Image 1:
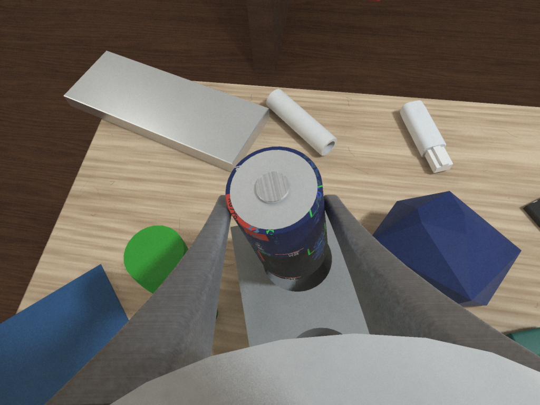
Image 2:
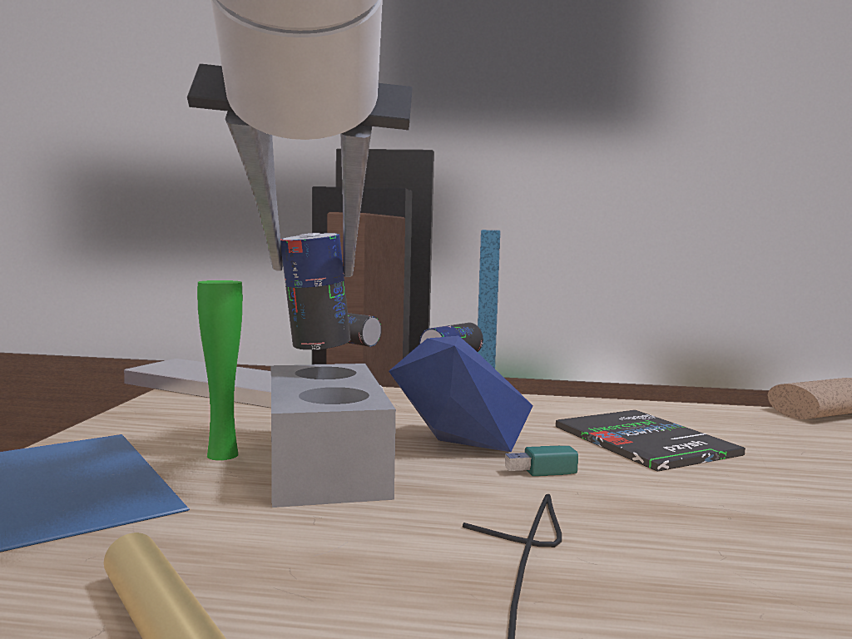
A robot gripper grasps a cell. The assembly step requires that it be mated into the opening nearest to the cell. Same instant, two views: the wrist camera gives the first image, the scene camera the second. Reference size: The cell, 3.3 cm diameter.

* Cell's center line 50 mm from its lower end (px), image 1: [277, 201]
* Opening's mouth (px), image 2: [325, 372]
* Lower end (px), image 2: [321, 342]
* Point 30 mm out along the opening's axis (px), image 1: [297, 233]
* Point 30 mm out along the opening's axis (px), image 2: [326, 321]
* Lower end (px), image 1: [292, 245]
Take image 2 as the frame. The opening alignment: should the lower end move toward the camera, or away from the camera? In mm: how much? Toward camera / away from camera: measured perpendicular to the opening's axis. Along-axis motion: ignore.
0 mm
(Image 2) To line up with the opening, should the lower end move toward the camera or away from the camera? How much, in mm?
0 mm
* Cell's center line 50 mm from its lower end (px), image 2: [312, 256]
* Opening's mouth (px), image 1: [296, 257]
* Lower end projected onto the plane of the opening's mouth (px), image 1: [292, 258]
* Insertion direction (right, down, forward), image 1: [0.05, 0.48, 0.88]
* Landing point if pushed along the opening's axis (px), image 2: [321, 372]
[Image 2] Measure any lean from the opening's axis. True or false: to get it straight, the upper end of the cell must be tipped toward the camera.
False
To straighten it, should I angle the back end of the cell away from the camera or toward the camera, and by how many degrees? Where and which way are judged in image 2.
Away from the camera, 3 degrees
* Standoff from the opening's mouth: 18 mm
